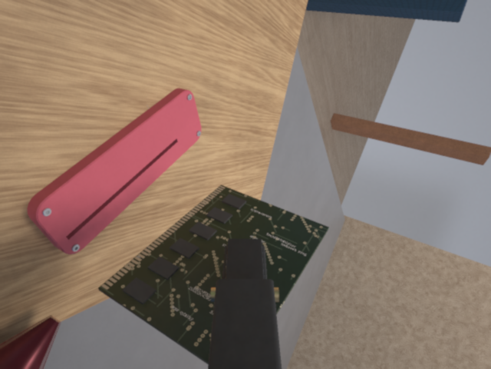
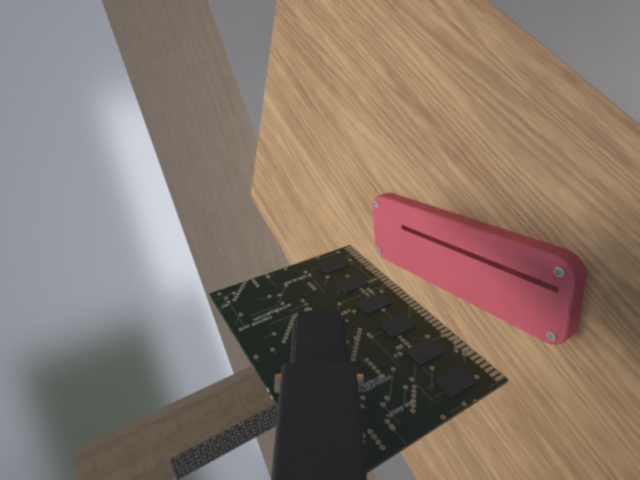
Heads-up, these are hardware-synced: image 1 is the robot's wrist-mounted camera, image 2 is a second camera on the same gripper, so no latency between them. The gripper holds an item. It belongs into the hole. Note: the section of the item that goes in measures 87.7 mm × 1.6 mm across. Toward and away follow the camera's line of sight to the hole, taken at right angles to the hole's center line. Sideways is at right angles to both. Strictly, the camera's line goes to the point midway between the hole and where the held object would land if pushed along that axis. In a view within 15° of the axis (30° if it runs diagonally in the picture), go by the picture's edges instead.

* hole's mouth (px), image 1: [129, 182]
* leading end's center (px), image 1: [170, 227]
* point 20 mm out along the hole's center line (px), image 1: [154, 193]
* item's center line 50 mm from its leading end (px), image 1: [256, 270]
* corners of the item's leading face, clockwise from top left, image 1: [101, 284], [218, 186], [218, 188], [102, 286]
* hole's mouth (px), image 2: [466, 253]
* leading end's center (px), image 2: [414, 301]
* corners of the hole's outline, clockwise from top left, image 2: [402, 224], [556, 286], [555, 292], [402, 229]
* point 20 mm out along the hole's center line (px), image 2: [434, 267]
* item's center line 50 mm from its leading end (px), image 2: [304, 351]
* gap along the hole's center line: 45.0 mm
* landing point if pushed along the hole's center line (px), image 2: [492, 263]
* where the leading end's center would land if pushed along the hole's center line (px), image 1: [110, 199]
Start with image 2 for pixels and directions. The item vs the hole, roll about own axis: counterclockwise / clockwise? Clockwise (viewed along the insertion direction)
clockwise
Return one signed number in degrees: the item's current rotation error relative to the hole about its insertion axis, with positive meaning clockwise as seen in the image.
12
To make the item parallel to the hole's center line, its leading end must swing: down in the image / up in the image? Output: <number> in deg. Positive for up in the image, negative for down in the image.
1
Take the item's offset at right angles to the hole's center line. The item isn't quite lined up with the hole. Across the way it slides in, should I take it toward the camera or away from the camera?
away
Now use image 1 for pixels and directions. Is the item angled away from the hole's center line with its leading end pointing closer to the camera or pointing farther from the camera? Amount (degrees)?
closer, 1°
